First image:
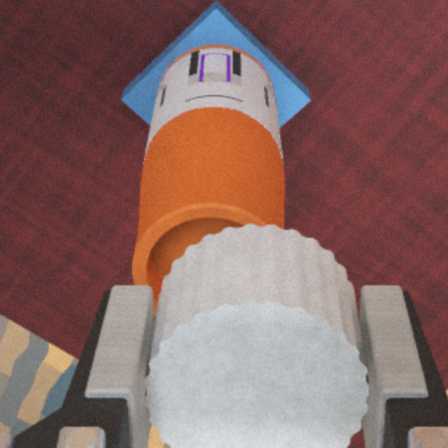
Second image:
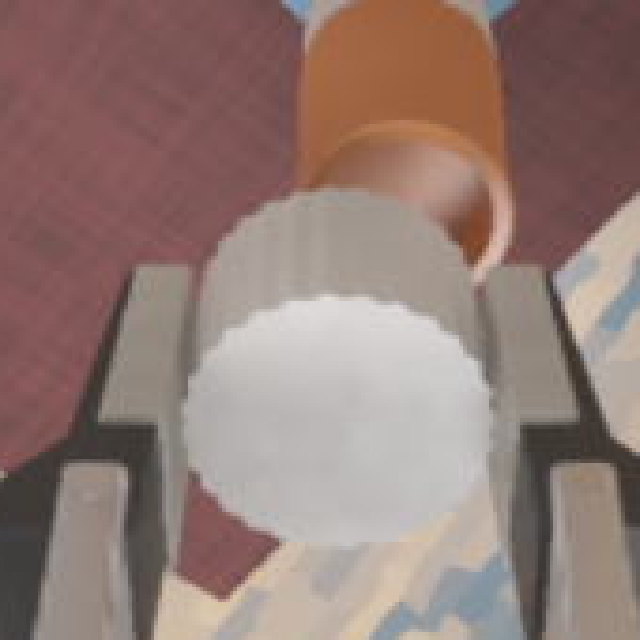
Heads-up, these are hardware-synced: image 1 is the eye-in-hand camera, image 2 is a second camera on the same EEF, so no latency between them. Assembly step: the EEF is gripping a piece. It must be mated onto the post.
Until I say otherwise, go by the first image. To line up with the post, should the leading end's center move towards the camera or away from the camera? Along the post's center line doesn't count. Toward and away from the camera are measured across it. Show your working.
The first image: leading end at [256, 309], post at [209, 273]
The second image: leading end at [338, 306], post at [404, 220]
Let g be the gap along the axis, d the offset away from the first image's camera, and s the offset to the right in the first image
s ≈ 10.2 mm
In the first image it looks 7.2 mm out along the axis: 0.55 g + 0.84 d - 0.04 s = 7.2
In the second image it looks 12.3 mm out along the axis: 0.53 g - 0.85 d - 0.05 s = 12.3
Solving: g = 18.9 mm, d = -3.3 mm
=> Away

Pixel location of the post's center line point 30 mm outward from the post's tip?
[206, 358]

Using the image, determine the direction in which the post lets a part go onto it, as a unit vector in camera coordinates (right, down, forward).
[-0.03, -0.38, 0.93]

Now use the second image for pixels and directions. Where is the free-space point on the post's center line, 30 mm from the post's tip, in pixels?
[409, 337]

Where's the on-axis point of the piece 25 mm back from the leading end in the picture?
[338, 422]

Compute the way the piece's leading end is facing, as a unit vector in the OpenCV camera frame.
[0.00, -0.38, 0.93]

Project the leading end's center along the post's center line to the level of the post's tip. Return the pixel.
[341, 236]

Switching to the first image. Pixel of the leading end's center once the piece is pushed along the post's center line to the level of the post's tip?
[254, 260]
